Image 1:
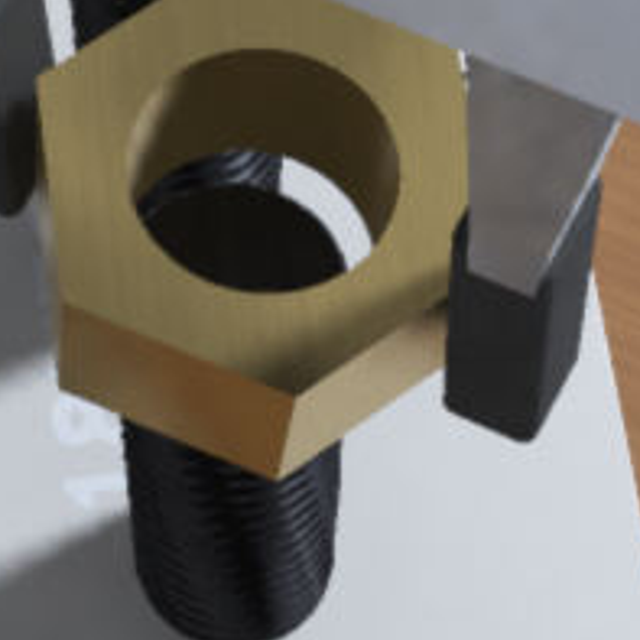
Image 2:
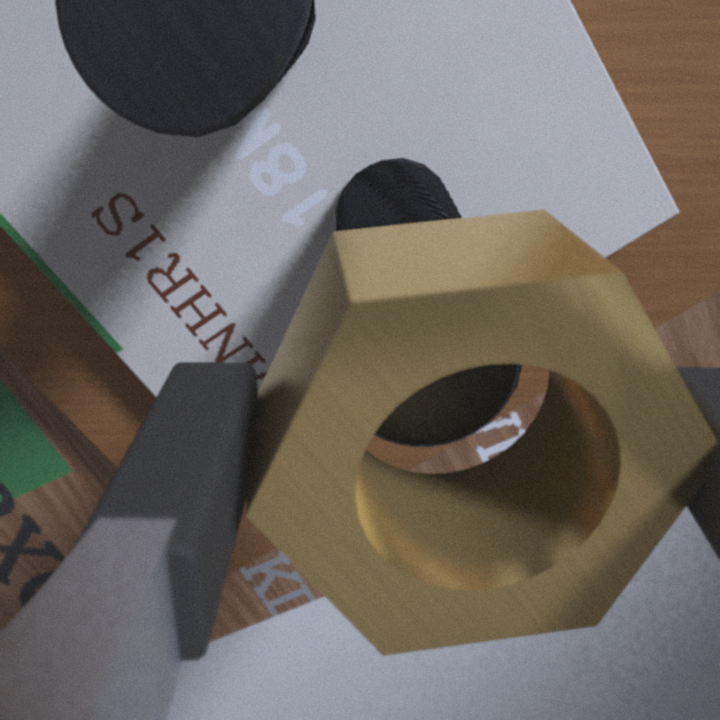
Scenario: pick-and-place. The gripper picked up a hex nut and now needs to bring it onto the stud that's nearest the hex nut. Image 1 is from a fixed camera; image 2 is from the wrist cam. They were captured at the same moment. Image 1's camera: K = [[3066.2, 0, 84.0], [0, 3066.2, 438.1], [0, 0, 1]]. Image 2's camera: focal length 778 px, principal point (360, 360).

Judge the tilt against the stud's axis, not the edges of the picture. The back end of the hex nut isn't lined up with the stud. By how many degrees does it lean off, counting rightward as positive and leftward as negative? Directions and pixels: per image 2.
+5°
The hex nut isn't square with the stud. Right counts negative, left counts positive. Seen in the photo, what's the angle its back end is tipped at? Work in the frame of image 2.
-5°
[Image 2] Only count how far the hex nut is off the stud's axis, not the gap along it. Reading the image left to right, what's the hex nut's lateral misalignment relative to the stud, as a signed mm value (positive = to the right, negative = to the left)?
+1.7 mm
